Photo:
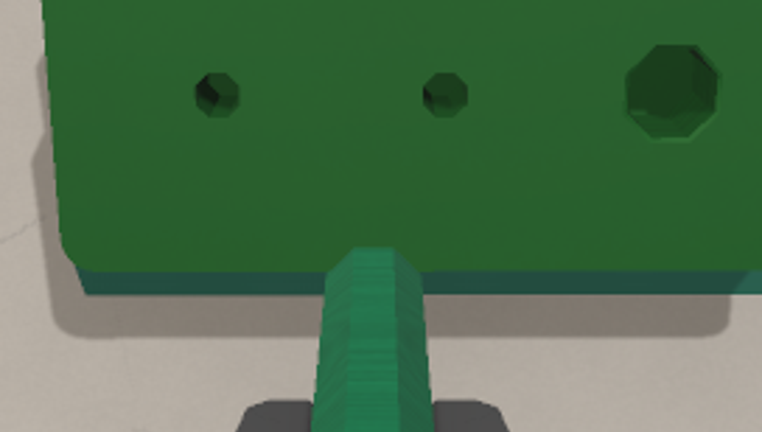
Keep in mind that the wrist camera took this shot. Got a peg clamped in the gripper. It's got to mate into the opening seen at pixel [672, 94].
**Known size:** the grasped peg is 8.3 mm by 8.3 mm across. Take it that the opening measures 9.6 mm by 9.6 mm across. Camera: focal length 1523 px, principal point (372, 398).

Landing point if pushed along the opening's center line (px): (373, 193)
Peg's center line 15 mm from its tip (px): (373, 355)
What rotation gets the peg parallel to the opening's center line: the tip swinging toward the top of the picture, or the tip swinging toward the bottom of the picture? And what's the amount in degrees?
1° down
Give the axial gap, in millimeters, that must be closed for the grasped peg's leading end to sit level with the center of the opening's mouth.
Unclear from nearly end-on: roughly 28 to 46 mm. A side view would help.
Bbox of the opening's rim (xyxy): [627, 49, 718, 139]
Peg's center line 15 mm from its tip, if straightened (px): (373, 350)
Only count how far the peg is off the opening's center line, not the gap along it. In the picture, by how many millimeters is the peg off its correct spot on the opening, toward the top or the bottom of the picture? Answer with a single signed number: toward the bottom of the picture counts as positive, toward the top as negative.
+11 mm
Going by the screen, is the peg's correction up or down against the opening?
The correction is up on the screen.
